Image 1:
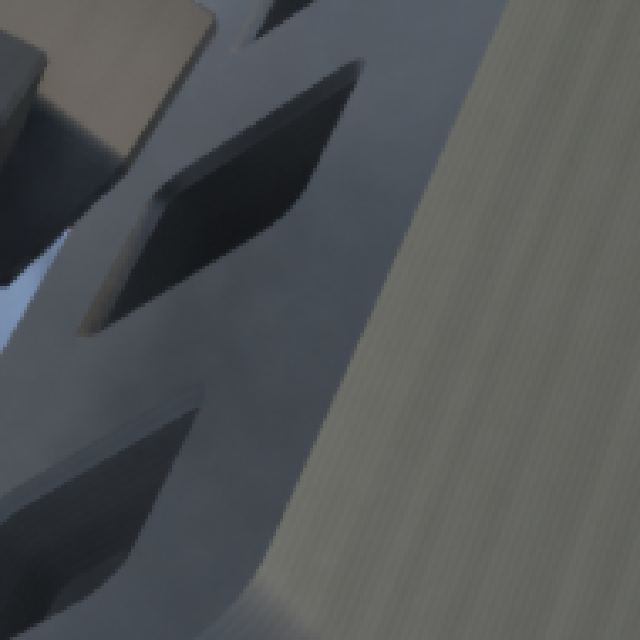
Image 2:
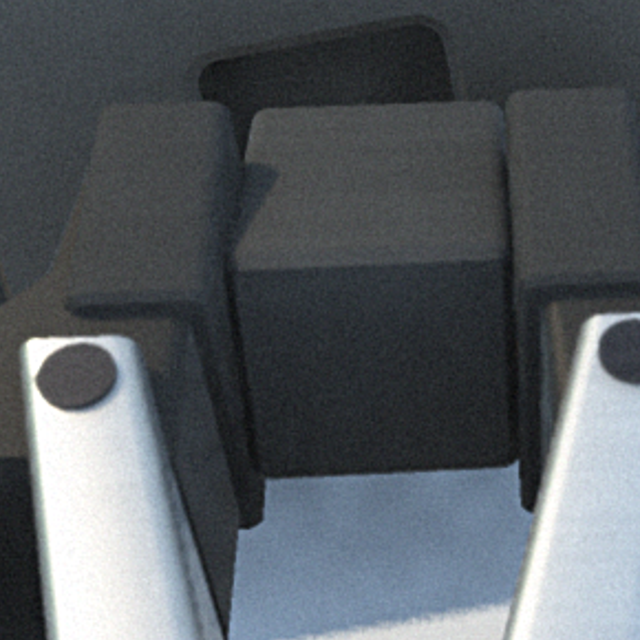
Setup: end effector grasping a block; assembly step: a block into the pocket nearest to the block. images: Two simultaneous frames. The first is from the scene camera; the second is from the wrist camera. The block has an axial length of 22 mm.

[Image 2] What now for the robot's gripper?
Tilt the block's rear end 4 degrees left and 10 degrees toward the camera, pivoting on its leading end. Twist it 9 degrees counterclockwise, as seen from its rear end. Move the block 4.1 mm left. Then slide it straight in.
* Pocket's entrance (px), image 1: [219, 199]
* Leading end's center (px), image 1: [111, 159]
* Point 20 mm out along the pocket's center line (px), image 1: [25, 2]
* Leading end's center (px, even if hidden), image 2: [385, 207]
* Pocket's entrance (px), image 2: [342, 164]
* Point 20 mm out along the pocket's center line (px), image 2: [319, 254]
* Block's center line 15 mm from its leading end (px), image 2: [380, 315]
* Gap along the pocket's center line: 7.9 mm
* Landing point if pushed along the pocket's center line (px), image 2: [391, 175]
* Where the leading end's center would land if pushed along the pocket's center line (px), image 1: [189, 237]
